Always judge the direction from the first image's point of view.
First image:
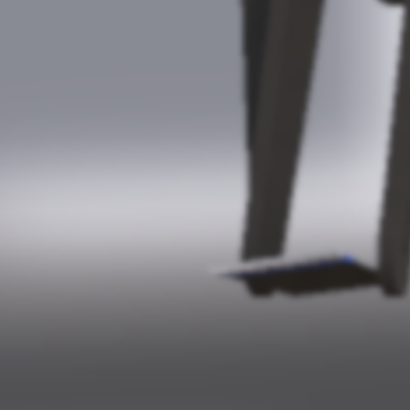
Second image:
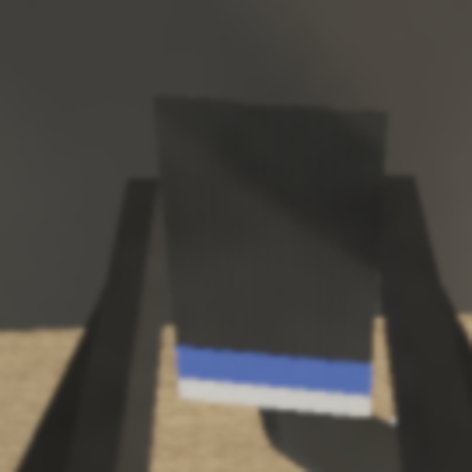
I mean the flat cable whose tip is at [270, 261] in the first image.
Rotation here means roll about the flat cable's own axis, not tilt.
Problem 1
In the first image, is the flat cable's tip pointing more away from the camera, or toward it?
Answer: Toward

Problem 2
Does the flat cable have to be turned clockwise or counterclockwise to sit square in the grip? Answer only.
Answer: Clockwise

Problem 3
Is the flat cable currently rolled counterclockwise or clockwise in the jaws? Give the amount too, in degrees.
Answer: Counterclockwise, 7°
